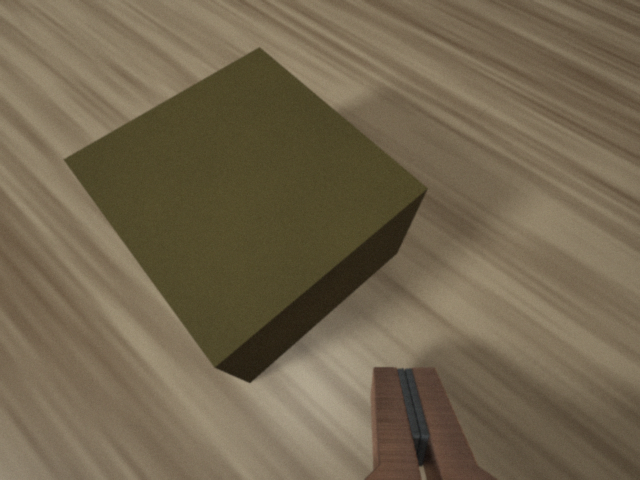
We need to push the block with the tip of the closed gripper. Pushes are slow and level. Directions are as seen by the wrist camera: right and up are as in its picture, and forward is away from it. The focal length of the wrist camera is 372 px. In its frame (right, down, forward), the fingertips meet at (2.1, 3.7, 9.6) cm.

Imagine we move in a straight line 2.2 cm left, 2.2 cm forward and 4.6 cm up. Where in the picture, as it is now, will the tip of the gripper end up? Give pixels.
(317, 210)

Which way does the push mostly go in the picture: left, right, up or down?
up

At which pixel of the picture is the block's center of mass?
(254, 213)

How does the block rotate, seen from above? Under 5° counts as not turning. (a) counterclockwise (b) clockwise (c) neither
a
